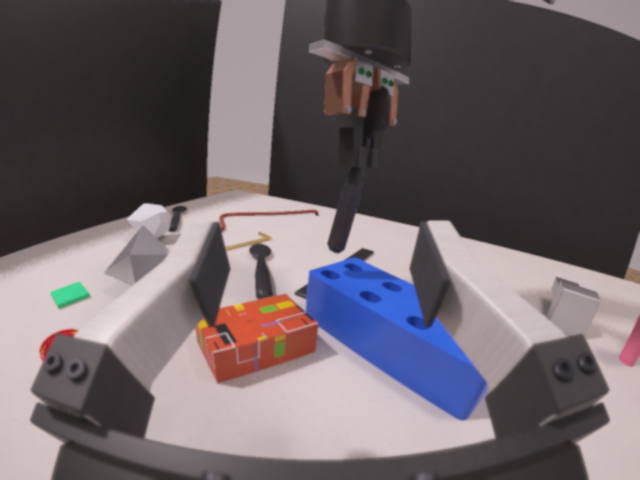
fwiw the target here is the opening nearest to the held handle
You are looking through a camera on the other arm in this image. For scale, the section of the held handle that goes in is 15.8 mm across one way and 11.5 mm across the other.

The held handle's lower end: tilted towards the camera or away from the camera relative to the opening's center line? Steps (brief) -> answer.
If it were straight, the held handle would be seen about 69° from end-on
It's seen about 72° from end-on
Its top leans 72 - 69 = 3° away from the camera, so its lower end points towards the camera
Answer: towards

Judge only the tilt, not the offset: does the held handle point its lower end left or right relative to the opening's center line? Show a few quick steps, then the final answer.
Lower end at (334, 251)
50 mm back along its center line: (352, 189)
If it were straight, that would be at (341, 187)
The difference has a component of 10.9 px right
At about 1.36 px/mm, that's 10.9 / 1.36 = 8.0 mm
Its top leans asin(8.0 / 50) = 9° that way, so its lower end points left
Answer: left

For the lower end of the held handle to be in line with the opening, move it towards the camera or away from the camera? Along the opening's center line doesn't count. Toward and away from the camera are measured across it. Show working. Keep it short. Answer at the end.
Lower end at (334, 251), opening at (330, 274)
Gap along the axis ≈ 18.8 mm
Pushed straight in, it lands at (331, 273)
Its miss has a component of 1.8 px away from the camera
Scale that way ≈ 0.54 px/mm
Offset = 1.8 / 0.54 = 3.3 mm
Answer: towards
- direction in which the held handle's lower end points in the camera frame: [-0.26, 0.93, 0.28]
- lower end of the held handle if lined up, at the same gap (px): (333, 252)
